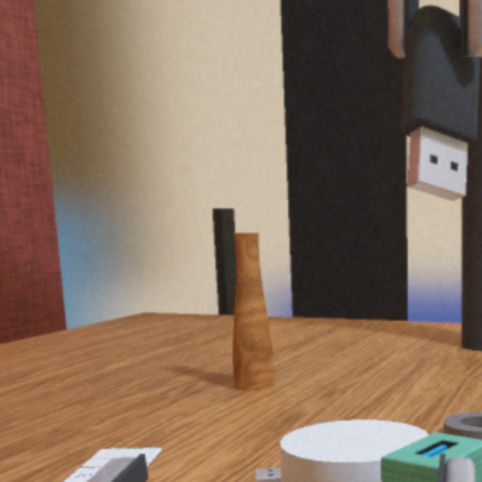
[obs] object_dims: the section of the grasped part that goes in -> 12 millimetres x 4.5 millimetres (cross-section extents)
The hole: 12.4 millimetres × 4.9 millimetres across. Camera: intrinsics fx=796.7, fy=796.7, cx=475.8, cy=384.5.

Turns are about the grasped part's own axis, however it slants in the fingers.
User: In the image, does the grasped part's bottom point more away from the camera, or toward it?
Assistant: toward
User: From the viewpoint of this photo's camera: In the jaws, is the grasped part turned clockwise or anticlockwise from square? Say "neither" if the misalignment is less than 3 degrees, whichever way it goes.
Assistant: anticlockwise
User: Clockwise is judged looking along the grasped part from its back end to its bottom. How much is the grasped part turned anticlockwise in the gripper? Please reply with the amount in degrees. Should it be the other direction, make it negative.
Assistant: -29
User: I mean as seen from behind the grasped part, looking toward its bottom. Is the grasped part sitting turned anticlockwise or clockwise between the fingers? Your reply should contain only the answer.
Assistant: clockwise
